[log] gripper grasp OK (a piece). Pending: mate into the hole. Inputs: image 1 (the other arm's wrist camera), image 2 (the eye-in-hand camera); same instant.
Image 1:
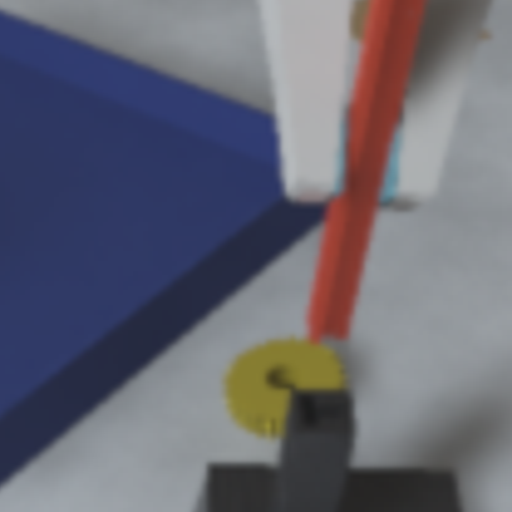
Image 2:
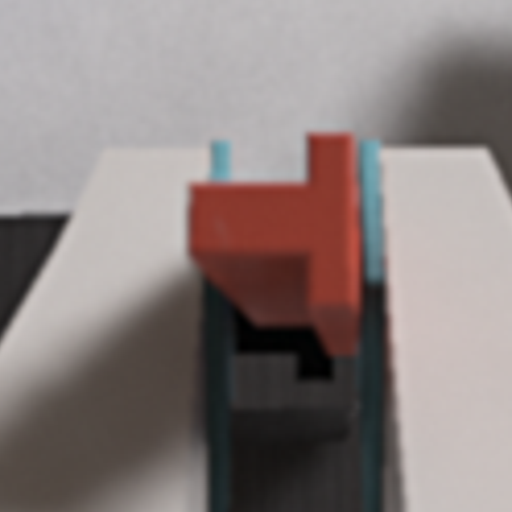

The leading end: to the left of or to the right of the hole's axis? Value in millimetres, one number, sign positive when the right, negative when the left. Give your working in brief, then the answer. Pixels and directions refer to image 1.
Leading end at (327, 333), hole at (323, 411)
Gap along the axis ≈ 20.9 mm
Pushed straight in, it lands at (312, 408)
Its miss has a component of 11.6 px to the left
Scale that way ≈ 4.88 px/mm
Offset = 11.6 / 4.88 = 2.4 mm
Answer: -2.4

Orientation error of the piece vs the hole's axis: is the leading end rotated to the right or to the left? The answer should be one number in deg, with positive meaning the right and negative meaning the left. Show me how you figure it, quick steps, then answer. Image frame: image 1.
Leading end at (327, 333)
50 mm back along its center line: (375, 108)
If it were straight, that would be at (369, 118)
The difference has a component of 4.1 px to the right
At about 5.79 px/mm, that's 4.1 / 5.79 = 0.7 mm
Its tail end leans asin(0.7 / 50) = 1° that way, so its leading end points to the left
Answer: -1

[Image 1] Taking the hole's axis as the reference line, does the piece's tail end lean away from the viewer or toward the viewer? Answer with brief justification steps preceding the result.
Leading end at (327, 333)
50 mm back along its center line: (375, 108)
If it were straight, that would be at (369, 118)
The difference has a component of 12.5 px away from the viewer
At about 2.98 px/mm, that's 12.5 / 2.98 = 4.2 mm
Its tail end leans asin(4.2 / 50) = 5° that way, so its leading end points toward the viewer
Answer: away

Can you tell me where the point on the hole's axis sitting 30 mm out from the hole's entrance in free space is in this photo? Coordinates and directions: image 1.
(346, 301)

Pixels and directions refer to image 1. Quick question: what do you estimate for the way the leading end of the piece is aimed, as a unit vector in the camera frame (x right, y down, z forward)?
[-0.25, 0.80, 0.54]

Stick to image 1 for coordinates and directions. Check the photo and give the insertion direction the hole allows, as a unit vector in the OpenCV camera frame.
[-0.24, 0.75, 0.61]

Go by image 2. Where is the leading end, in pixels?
(309, 302)

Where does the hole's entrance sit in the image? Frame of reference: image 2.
(281, 327)

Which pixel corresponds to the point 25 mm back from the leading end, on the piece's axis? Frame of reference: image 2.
(300, 284)

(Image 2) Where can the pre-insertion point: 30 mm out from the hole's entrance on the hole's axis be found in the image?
(279, 277)

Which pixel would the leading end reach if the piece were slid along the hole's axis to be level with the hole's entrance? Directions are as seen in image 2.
(307, 334)

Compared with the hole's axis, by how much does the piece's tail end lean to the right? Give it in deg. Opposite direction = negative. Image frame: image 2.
-2

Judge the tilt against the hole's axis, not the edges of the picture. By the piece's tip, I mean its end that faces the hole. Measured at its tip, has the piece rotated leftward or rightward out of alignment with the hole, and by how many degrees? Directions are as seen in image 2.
Rightward, 2°

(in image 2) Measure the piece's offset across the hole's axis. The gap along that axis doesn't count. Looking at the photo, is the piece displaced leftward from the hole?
No

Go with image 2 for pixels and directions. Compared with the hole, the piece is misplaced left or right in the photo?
Right
